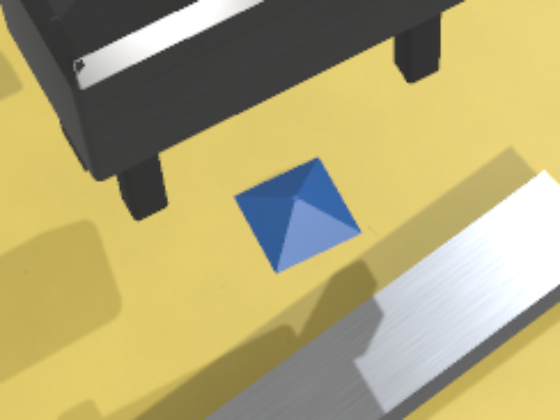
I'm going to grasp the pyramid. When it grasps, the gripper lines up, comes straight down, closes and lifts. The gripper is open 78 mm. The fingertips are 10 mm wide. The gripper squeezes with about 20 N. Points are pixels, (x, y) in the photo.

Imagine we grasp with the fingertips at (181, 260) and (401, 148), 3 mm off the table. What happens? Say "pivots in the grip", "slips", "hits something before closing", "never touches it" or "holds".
slips
